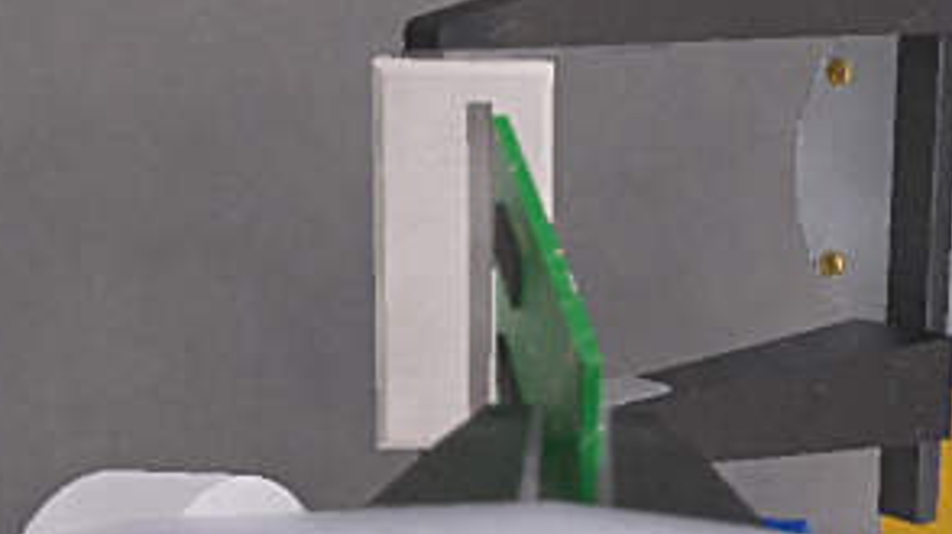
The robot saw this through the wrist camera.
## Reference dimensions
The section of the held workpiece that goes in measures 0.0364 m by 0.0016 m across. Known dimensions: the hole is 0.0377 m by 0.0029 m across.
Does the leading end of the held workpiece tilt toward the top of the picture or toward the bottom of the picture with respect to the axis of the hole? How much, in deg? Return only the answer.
15° up

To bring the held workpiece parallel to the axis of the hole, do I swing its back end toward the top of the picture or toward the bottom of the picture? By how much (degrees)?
15° up

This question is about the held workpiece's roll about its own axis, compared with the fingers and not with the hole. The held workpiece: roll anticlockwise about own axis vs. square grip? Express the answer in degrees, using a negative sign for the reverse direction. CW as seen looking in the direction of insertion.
1

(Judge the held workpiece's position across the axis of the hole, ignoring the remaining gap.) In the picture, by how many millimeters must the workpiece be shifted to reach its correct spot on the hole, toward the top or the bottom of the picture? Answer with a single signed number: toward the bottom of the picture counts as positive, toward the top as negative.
+1.4 mm

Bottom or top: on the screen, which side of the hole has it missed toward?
top

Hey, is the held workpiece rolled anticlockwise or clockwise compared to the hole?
anticlockwise

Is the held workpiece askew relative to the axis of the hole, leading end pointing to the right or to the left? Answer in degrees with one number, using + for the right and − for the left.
-5
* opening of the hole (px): (479, 262)
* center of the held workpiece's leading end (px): (500, 281)
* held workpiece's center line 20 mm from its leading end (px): (526, 367)
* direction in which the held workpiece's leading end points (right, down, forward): [-0.16, -0.47, 0.87]

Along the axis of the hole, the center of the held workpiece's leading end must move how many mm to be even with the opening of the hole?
Hard to tell when looking along the axis: about 11 to 32 mm. A side view would help.
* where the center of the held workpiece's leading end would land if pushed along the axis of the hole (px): (493, 249)
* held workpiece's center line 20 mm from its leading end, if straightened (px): (508, 315)
